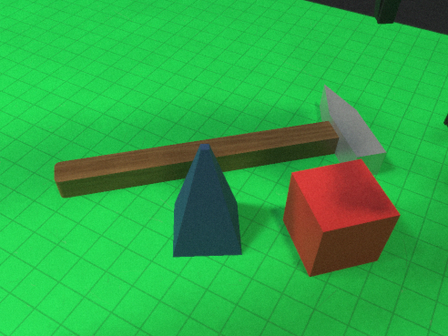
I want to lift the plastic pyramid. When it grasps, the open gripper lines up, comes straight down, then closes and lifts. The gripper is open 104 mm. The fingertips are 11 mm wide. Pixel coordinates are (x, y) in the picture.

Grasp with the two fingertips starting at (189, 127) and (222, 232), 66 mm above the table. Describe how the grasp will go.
It's held firmly, and lifts cleanly.
